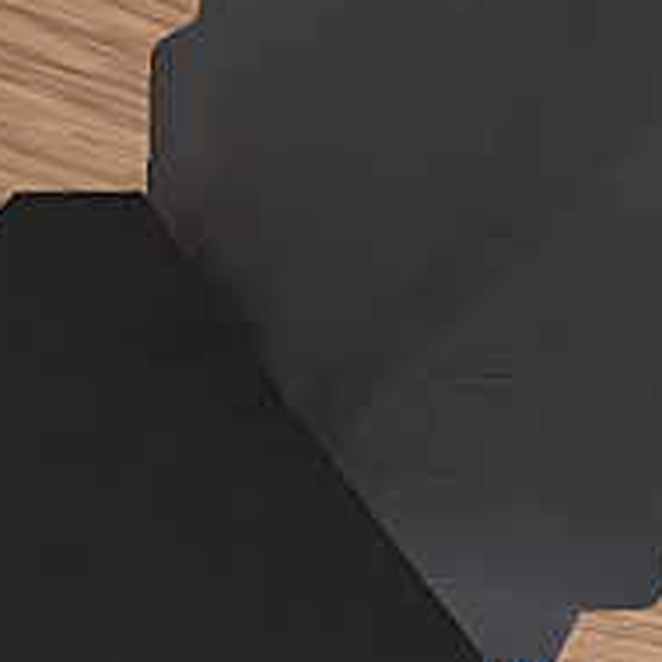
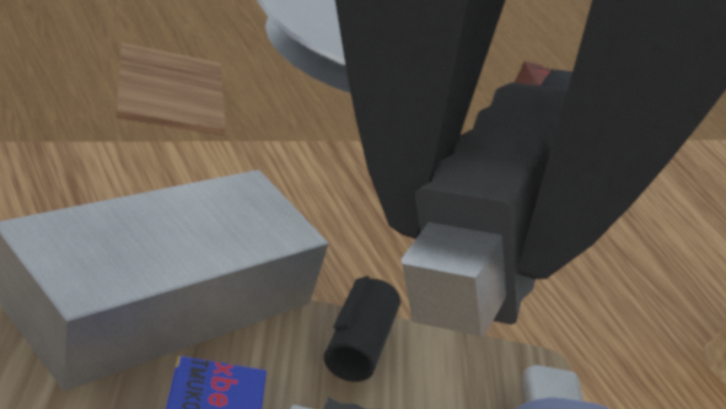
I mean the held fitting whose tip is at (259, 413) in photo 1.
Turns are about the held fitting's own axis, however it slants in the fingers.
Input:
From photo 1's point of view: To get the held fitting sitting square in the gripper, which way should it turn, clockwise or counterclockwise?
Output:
Counterclockwise

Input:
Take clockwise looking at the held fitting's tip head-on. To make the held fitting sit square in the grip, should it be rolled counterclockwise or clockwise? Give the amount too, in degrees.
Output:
Clockwise, 12°

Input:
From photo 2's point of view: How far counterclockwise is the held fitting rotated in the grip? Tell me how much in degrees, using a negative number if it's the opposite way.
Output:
12

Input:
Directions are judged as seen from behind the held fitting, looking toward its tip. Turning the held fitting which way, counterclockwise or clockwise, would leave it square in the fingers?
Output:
Counterclockwise

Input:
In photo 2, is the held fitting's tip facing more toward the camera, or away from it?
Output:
Toward
